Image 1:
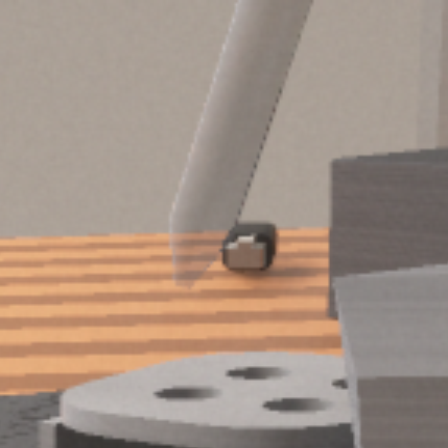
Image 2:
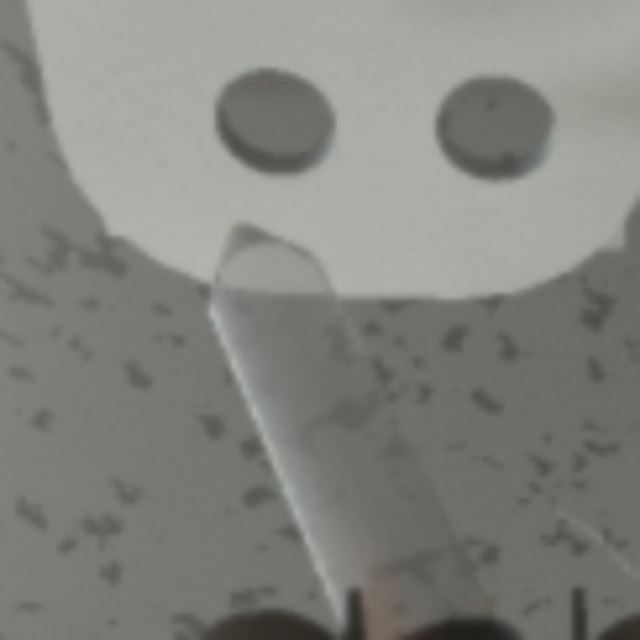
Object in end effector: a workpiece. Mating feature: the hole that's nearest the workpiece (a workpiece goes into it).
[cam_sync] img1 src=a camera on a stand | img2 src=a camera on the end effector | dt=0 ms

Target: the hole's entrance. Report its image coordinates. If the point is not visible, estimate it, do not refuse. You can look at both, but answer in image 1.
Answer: [189, 393]

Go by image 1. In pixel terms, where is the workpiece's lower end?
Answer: [182, 284]

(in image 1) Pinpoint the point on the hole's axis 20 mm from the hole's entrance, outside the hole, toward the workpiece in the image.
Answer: [189, 257]

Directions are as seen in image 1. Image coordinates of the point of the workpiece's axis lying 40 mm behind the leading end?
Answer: [271, 10]

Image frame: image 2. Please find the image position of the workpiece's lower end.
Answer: [241, 234]

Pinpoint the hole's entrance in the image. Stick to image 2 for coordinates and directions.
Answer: [275, 124]

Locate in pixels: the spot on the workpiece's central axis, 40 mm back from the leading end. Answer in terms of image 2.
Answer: [391, 560]

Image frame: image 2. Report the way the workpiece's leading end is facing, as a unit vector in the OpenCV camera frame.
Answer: [-0.37, -0.70, 0.62]

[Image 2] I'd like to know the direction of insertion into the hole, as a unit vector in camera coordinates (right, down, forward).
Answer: [0.00, -0.75, 0.66]

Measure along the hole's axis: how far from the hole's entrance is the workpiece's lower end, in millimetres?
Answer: 16.0 mm

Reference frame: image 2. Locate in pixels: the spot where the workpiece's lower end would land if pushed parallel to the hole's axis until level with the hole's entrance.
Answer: [263, 125]

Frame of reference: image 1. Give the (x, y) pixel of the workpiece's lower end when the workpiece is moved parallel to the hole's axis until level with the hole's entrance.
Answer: [182, 392]

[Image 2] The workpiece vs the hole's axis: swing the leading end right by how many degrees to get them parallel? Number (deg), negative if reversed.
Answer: 21

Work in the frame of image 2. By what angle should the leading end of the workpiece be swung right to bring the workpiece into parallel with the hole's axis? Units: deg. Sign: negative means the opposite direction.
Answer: 21

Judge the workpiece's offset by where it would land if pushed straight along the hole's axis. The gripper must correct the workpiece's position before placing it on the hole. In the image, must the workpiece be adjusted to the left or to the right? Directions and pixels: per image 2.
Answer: To the right

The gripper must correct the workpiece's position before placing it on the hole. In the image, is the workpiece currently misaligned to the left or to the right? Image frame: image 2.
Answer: To the left
